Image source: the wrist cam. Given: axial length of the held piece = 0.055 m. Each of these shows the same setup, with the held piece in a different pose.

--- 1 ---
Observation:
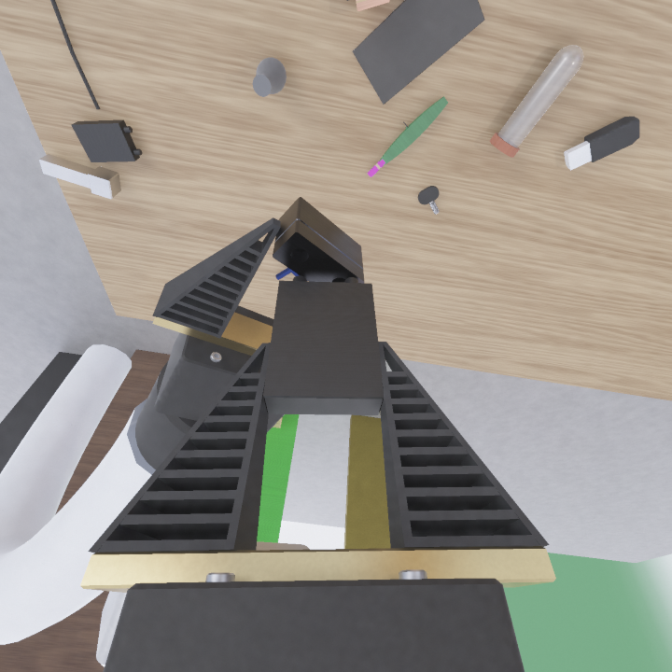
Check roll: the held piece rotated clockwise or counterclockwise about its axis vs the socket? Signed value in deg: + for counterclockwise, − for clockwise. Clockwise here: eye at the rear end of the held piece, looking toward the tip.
41
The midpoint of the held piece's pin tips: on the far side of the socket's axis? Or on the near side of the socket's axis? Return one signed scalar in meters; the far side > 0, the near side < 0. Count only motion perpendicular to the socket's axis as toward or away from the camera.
0.0046
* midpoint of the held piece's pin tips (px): [325, 280]
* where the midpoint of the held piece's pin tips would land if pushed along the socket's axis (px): [325, 279]
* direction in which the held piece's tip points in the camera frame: [-0.01, -0.78, 0.63]

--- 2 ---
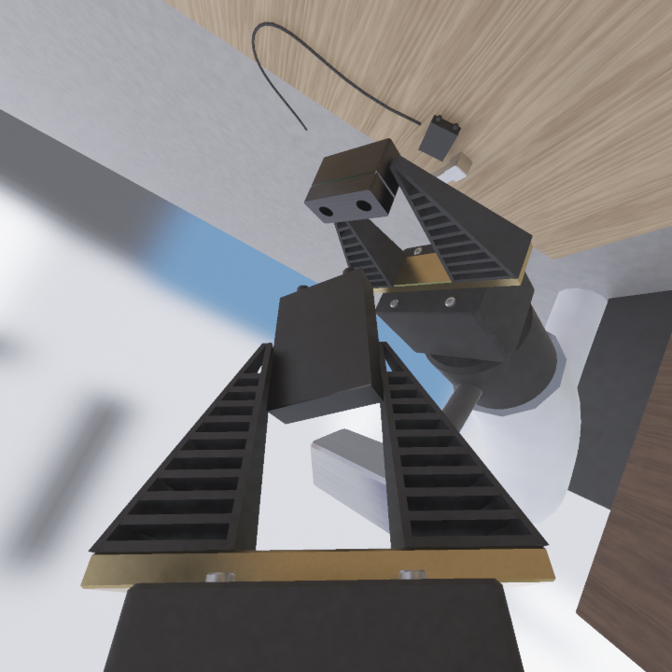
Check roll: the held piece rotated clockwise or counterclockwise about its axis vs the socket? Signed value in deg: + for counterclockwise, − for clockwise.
-8
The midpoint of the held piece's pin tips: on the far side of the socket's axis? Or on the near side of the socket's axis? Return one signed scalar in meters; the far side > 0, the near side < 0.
0.0029
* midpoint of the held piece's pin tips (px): [326, 280]
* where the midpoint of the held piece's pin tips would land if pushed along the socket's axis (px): [352, 216]
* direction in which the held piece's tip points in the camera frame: [-0.01, -0.78, 0.63]

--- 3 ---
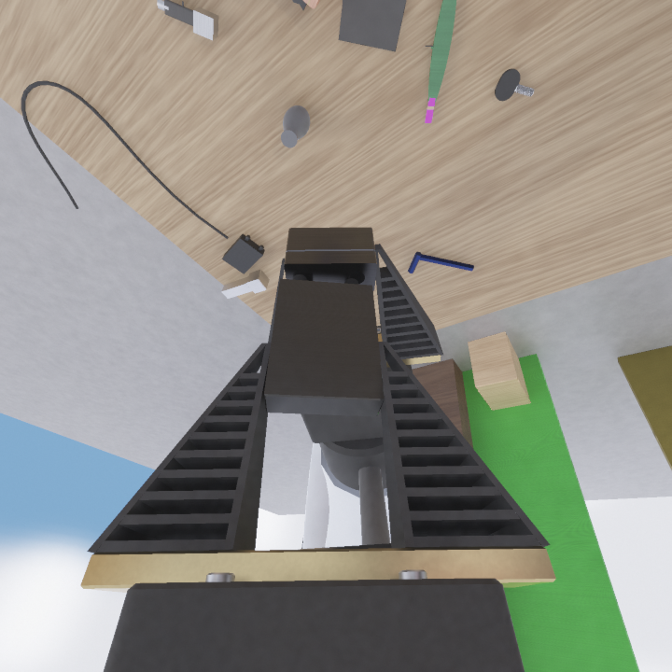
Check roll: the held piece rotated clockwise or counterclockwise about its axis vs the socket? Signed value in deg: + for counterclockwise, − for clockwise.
-6
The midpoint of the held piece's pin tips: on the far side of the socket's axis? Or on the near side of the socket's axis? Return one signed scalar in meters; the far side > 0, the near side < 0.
0.0011
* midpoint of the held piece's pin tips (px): [325, 280]
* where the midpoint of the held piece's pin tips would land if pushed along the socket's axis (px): [325, 280]
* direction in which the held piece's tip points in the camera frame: [-0.01, -0.78, 0.63]

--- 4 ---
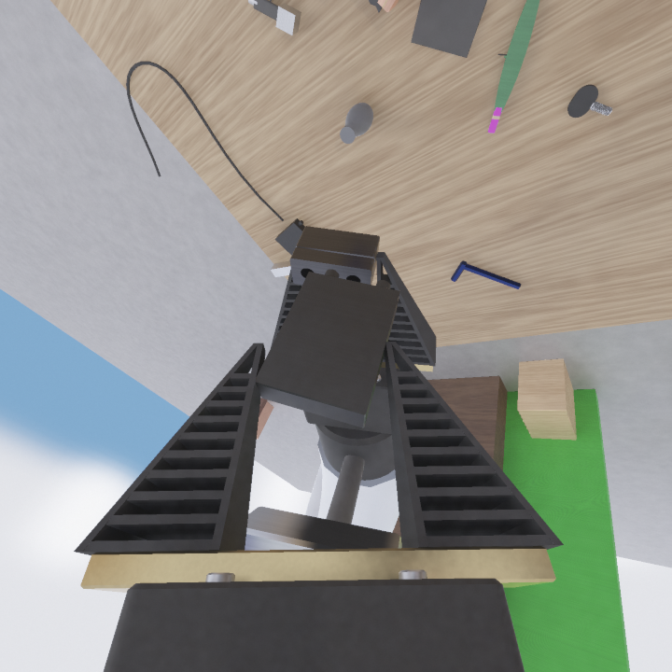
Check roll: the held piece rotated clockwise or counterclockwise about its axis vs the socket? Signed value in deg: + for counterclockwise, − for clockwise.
0
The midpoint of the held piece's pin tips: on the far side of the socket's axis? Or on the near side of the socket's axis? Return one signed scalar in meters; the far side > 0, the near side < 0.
-0.0134
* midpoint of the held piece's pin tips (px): [358, 278]
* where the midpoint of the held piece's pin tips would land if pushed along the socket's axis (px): [362, 262]
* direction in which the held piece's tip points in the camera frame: [0.30, -0.79, 0.54]
